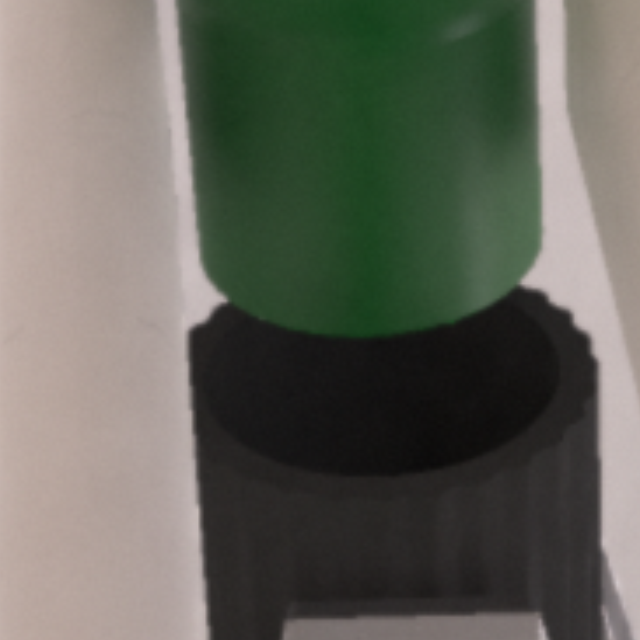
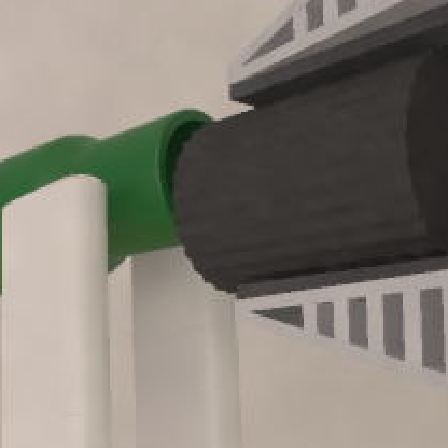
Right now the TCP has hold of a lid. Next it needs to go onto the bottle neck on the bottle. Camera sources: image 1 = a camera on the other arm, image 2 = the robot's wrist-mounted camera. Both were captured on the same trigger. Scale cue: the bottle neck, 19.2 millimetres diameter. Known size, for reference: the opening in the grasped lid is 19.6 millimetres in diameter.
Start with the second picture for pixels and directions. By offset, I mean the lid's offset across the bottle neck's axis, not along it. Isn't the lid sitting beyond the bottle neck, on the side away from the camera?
No

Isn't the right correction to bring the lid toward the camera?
No

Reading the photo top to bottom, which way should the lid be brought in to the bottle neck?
Toward the top

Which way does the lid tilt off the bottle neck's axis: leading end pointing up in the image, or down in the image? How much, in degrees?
0°

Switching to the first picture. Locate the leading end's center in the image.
[381, 372]

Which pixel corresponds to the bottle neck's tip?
[370, 245]

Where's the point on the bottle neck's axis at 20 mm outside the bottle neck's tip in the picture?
[388, 530]

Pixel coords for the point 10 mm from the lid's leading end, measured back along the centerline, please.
[389, 517]

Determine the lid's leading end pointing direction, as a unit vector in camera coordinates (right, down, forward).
[-0.05, -0.85, -0.52]

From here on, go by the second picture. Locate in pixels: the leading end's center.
[228, 208]

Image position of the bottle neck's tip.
[201, 174]

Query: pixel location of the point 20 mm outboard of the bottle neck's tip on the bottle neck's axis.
[339, 135]

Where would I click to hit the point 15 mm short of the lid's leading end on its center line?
[335, 184]

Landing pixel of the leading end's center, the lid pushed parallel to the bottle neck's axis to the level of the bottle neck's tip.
[200, 214]

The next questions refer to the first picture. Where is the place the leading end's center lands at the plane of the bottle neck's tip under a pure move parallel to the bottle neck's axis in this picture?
[377, 303]

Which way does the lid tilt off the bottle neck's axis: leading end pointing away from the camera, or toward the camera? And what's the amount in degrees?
0°
